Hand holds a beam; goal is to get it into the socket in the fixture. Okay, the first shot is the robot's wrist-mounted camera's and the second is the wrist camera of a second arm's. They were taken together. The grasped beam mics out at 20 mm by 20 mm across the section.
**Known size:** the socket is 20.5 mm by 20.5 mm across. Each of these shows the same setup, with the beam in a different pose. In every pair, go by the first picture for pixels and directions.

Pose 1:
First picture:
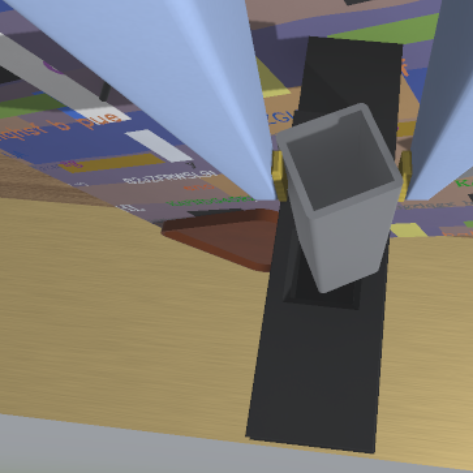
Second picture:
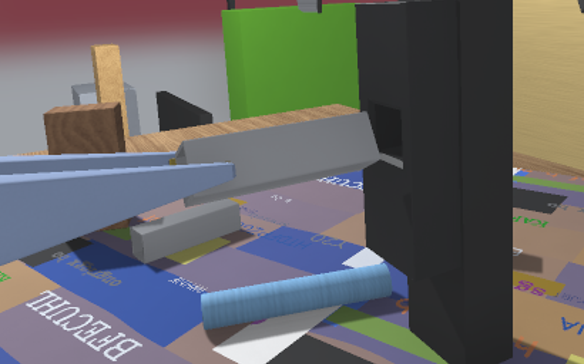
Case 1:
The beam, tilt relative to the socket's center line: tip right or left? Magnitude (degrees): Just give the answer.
0°

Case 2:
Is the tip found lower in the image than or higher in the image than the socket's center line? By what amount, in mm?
higher, 2.9 mm

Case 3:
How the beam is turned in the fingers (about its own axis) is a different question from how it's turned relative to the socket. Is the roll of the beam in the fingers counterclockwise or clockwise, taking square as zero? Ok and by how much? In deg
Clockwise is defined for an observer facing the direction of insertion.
counterclockwise, 22°

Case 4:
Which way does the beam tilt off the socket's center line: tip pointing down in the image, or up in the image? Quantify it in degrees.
0°

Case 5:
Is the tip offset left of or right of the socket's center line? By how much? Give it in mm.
right, 4.4 mm

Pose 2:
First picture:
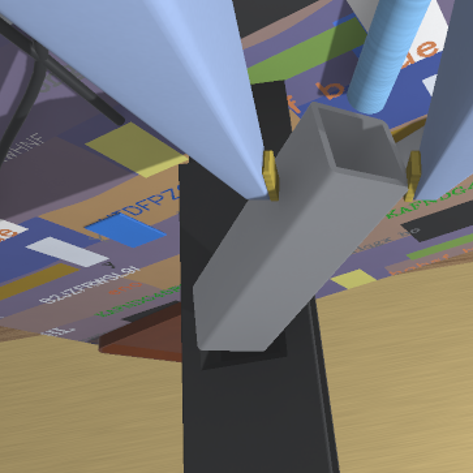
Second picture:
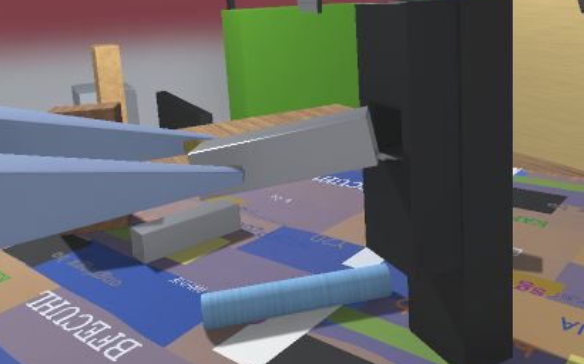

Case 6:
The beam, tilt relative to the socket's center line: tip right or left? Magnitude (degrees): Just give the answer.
left, 31°

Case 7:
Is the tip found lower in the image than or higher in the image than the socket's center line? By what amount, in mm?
lower, 1.0 mm

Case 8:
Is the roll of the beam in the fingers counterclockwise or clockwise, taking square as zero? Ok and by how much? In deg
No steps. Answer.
counterclockwise, 16°

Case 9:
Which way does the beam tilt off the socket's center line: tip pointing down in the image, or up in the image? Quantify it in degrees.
down, 15°

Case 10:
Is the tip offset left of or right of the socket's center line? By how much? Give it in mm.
left, 2.1 mm

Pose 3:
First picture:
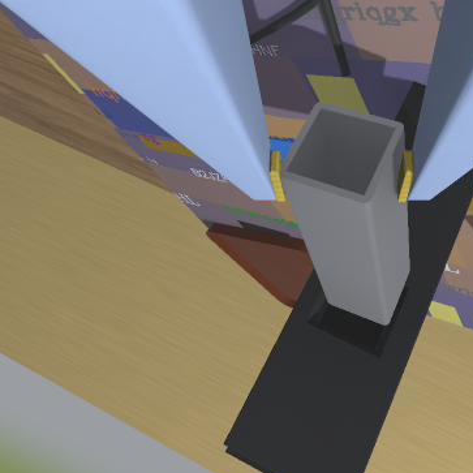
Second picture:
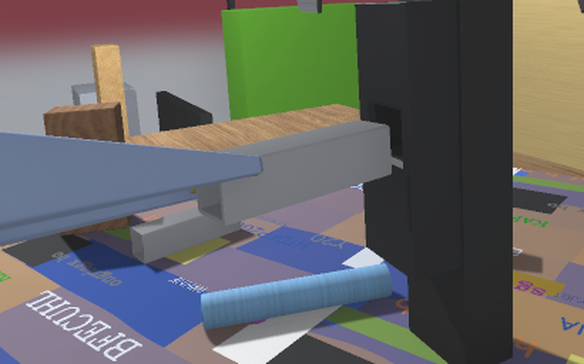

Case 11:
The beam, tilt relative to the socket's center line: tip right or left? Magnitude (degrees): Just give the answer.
right, 10°

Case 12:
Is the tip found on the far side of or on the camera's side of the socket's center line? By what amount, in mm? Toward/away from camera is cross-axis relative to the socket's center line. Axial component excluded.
far side, 5.0 mm

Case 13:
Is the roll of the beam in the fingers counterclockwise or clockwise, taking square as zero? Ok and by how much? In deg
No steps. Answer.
clockwise, 24°

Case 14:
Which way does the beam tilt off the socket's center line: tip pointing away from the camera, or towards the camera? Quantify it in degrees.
towards, 1°

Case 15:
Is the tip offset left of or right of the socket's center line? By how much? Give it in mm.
right, 1.3 mm

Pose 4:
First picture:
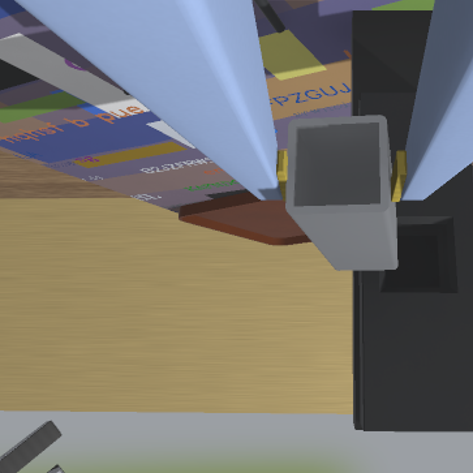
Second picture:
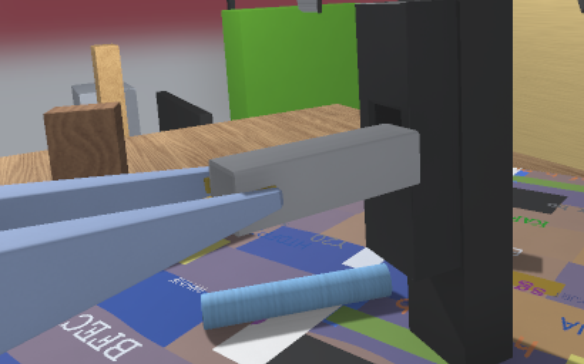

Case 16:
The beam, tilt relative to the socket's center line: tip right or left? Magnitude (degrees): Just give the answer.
right, 7°

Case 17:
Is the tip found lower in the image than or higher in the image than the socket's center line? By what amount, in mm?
higher, 4.2 mm

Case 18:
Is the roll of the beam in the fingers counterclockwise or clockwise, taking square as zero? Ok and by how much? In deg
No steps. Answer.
0°

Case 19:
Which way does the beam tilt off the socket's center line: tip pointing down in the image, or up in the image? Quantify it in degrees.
0°

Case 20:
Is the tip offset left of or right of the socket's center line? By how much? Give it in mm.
left, 16.6 mm

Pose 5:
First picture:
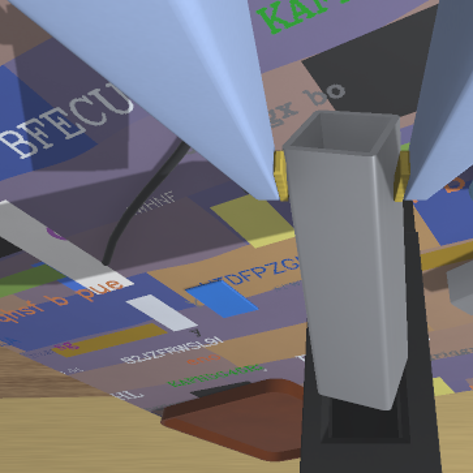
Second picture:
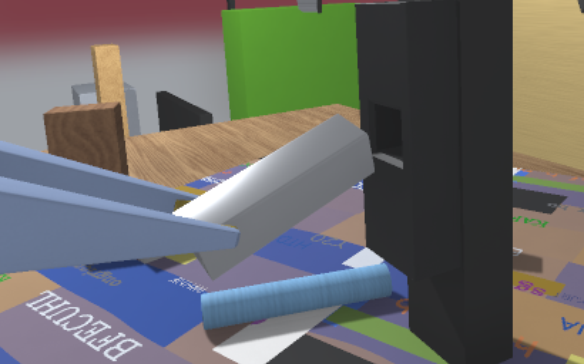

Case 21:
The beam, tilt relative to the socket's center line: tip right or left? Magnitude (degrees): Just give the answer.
right, 3°

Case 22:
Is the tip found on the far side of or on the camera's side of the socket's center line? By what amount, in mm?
far side, 1.9 mm

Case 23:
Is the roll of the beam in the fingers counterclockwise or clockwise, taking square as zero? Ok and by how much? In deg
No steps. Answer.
clockwise, 20°

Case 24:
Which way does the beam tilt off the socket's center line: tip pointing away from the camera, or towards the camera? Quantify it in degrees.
towards, 20°
